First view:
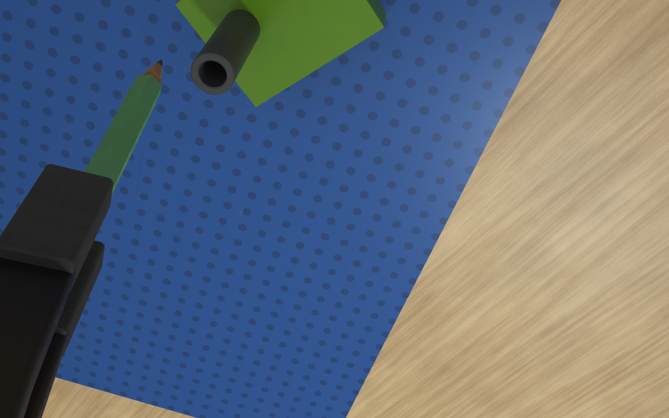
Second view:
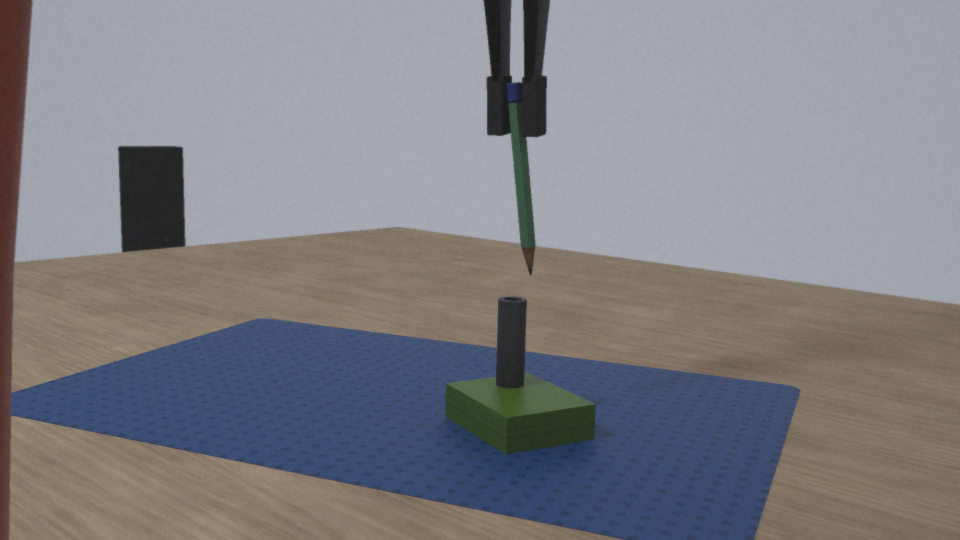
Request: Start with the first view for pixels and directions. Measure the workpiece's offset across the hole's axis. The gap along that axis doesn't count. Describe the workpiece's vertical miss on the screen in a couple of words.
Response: Too far up
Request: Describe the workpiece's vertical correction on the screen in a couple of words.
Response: Move it down
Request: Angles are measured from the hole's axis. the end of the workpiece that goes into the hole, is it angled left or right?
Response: left
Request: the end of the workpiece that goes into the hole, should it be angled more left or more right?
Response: right
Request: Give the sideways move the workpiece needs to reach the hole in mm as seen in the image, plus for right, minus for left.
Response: +13.4 mm
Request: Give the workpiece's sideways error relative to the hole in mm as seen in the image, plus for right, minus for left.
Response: -13.4 mm
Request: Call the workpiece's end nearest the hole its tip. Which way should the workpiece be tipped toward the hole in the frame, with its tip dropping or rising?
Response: dropping
